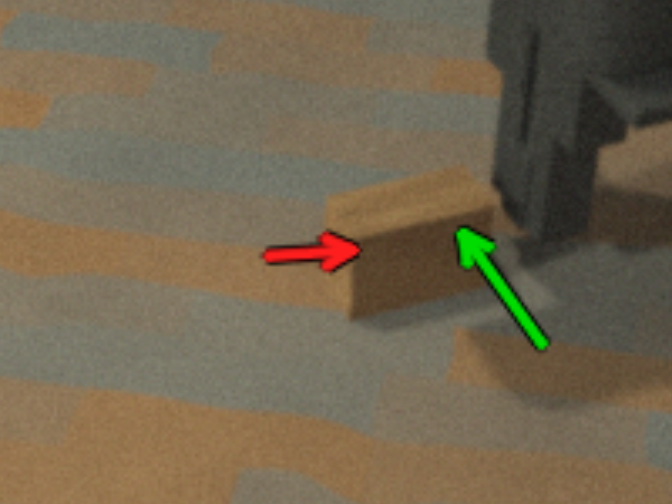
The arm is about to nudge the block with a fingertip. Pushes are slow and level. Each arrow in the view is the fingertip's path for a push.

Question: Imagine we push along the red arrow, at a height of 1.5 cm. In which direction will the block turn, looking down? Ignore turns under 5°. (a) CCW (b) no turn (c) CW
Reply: b
